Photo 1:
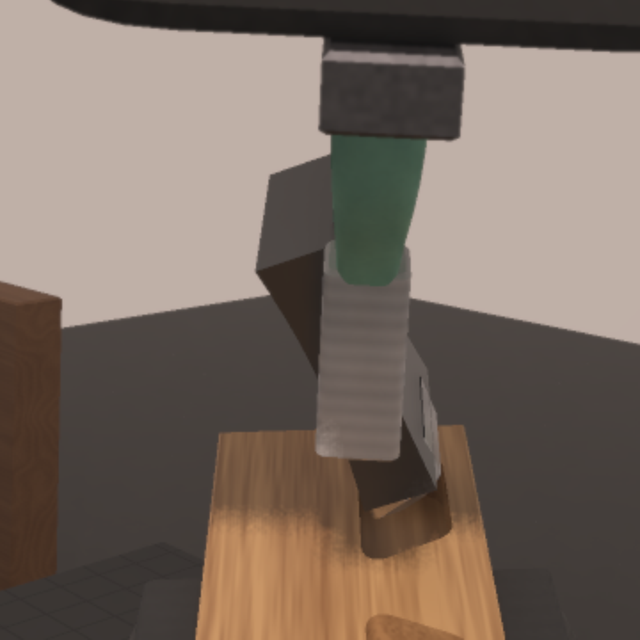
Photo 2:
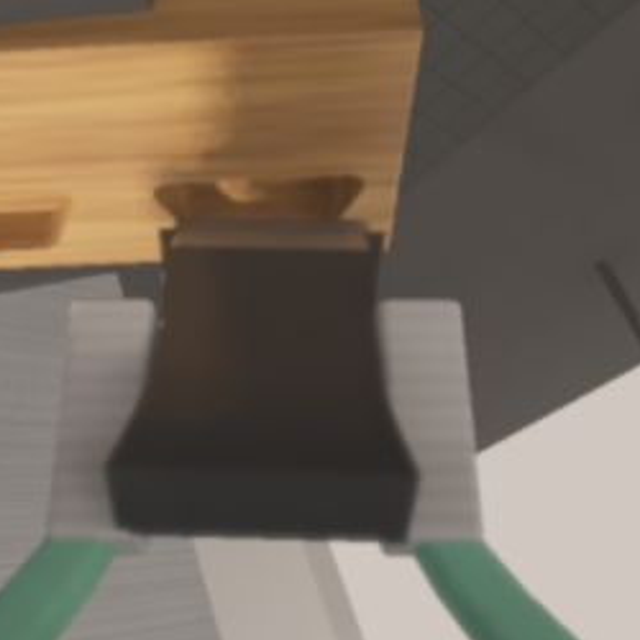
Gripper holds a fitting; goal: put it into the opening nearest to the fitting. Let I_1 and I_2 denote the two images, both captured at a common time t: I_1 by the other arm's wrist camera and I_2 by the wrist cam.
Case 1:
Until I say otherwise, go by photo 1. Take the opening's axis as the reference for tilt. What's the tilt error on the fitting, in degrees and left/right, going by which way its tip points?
19° right
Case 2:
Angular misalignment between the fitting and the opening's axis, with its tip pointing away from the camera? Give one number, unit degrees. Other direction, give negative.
3
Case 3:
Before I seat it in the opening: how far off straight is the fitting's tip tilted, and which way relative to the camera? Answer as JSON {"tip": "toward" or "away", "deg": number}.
{"tip": "away", "deg": 3}
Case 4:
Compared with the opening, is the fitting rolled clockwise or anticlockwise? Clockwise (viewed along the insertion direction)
Clockwise
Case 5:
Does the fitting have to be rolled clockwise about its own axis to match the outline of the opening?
No
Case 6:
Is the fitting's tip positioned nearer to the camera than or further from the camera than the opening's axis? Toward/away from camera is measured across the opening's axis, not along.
Further
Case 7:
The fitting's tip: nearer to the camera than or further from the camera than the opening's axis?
Further
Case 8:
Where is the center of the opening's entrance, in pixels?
[403, 496]
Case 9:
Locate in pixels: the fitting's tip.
[415, 475]
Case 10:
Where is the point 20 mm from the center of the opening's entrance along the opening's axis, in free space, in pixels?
[399, 344]
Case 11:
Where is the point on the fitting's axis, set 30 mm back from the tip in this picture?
[323, 266]
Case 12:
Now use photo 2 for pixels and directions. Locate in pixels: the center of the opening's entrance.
[260, 210]
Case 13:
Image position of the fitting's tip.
[271, 233]
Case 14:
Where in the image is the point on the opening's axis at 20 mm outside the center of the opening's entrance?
[264, 370]
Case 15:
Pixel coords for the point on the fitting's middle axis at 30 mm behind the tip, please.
[264, 431]
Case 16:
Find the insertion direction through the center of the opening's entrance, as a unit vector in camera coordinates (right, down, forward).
[-0.02, -0.88, 0.48]
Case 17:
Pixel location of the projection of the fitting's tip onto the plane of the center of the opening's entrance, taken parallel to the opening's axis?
[271, 219]
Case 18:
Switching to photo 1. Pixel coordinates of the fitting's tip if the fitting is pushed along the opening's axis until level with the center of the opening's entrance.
[415, 489]
